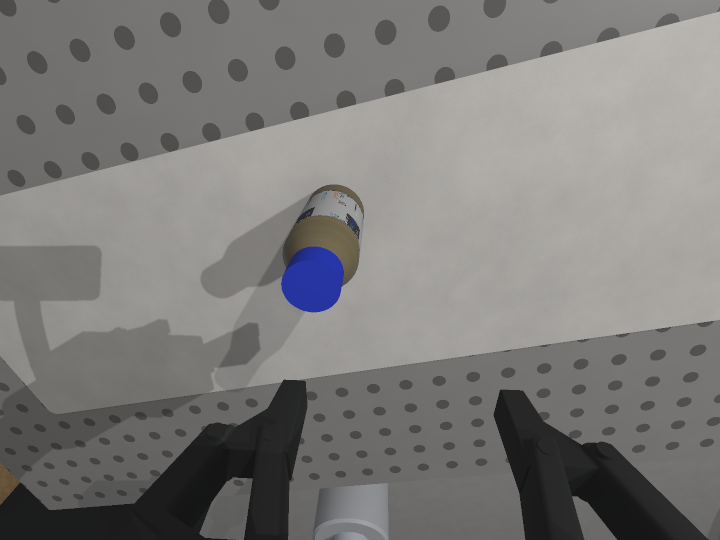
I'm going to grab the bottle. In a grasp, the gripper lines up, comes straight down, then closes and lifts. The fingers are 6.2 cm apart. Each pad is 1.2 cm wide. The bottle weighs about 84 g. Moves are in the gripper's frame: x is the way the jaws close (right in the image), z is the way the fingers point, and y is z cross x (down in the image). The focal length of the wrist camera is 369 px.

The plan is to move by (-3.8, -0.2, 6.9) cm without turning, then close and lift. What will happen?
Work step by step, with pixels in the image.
Open fingertips: (255, 281) and (379, 285)
Their height above the table: 9.2 cm
Way in: clear.
The fingers overlap it by 1.0 cm from their tips.
Width at the pads: 2.7 cm
Once gripped, the pads press on it head-on.
Weight: about 84 g
Center of mass: (326, 238), 0.4 cm horizontally from the middle of where it's gripped
The pads can hold that.
Answer: It's held firmly, and lifts cleanly.
